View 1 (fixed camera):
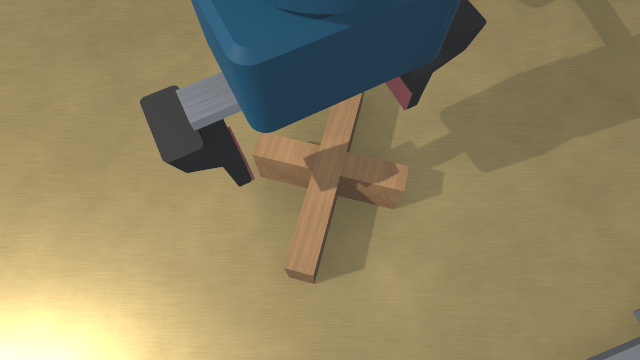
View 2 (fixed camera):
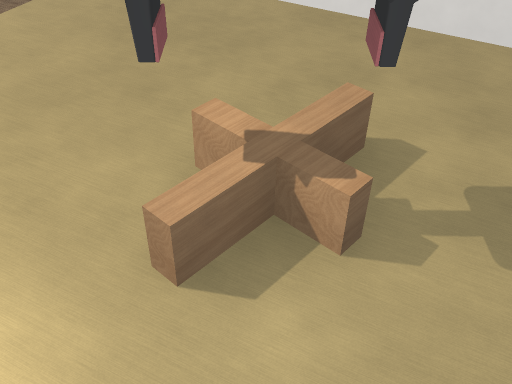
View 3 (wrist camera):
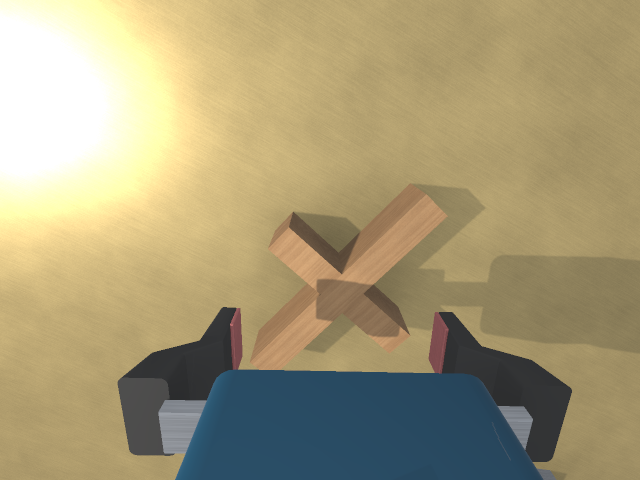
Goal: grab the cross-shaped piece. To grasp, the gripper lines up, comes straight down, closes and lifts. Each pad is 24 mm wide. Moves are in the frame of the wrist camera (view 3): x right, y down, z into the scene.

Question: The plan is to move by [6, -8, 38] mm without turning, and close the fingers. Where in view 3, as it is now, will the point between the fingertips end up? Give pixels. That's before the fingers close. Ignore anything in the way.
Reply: [344, 301]

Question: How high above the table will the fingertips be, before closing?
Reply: 38 mm

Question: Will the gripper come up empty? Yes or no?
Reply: Yes
